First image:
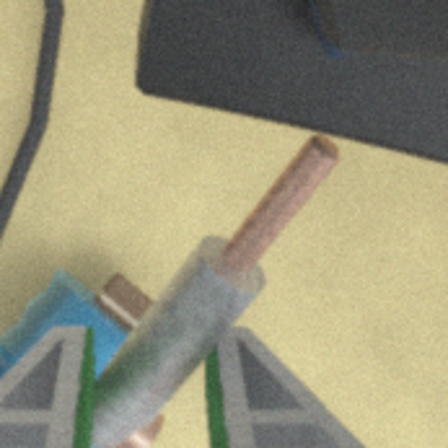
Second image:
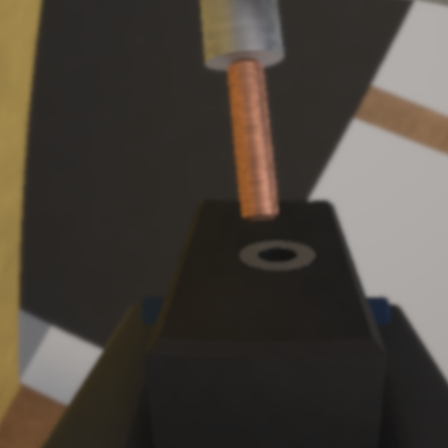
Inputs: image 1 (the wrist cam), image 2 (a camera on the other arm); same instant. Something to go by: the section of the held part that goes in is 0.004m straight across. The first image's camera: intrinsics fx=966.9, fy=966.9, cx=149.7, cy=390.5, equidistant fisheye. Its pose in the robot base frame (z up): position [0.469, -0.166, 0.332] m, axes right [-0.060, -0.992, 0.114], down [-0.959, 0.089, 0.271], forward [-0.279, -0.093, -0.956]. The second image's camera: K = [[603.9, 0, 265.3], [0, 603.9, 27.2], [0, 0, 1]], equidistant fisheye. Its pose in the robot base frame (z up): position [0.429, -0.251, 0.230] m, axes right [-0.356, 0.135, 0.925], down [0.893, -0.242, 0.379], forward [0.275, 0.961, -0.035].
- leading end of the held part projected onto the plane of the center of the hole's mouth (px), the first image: [340, 107]
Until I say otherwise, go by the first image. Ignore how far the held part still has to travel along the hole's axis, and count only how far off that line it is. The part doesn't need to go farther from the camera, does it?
No, it doesn't.
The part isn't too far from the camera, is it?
Yes, it is.
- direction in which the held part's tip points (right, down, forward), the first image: [0.50, -0.62, -0.60]
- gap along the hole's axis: 4.2 mm
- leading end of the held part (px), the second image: [260, 220]
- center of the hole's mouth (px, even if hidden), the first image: [343, 113]
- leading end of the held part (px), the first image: [328, 144]
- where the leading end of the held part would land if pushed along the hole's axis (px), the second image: [260, 255]
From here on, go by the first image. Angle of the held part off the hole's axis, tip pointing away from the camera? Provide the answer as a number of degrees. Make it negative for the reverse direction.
-1.0
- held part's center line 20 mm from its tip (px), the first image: [223, 275]
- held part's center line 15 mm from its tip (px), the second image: [247, 86]
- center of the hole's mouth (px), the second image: [277, 255]
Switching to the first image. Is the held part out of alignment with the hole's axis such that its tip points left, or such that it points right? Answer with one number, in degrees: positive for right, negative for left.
19.4
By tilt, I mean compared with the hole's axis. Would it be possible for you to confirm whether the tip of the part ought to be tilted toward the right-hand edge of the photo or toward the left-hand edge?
It ought to be tilted toward the left-hand edge.
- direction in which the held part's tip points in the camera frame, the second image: [0.10, 0.95, -0.29]
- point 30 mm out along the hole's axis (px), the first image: [263, 354]
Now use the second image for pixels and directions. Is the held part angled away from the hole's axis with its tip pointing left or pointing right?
right
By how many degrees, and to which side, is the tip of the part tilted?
6.1° to the right
